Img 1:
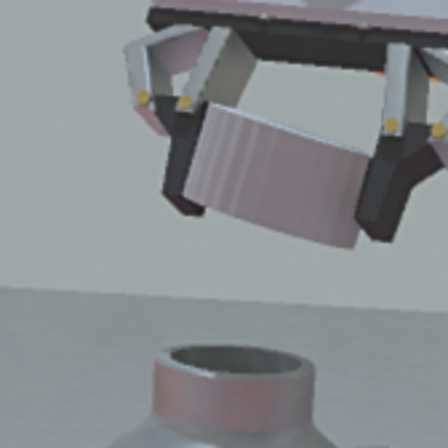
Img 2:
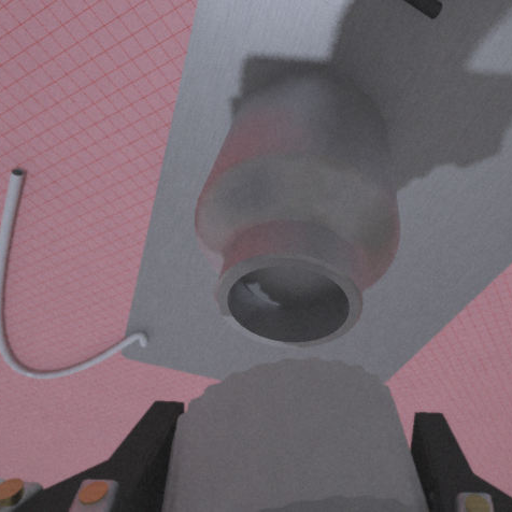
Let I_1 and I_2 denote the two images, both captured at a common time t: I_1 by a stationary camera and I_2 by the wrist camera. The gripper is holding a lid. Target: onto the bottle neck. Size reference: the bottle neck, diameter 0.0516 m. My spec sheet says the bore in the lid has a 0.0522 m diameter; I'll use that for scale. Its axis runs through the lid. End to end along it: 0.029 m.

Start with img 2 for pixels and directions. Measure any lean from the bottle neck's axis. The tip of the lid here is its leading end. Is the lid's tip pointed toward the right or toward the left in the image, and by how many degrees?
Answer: Toward the left, 10.1°
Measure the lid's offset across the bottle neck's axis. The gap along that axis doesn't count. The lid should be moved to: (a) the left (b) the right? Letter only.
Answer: a
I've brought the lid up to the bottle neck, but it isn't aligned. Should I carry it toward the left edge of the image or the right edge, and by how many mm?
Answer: The left edge, 4.6 mm
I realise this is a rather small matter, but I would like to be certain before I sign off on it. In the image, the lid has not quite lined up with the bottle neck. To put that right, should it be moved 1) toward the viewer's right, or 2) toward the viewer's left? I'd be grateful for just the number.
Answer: 2
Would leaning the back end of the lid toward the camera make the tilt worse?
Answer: Yes
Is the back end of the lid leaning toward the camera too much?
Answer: Yes
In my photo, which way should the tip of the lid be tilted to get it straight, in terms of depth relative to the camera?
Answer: Toward the camera
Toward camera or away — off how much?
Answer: 6.7 mm toward the camera.
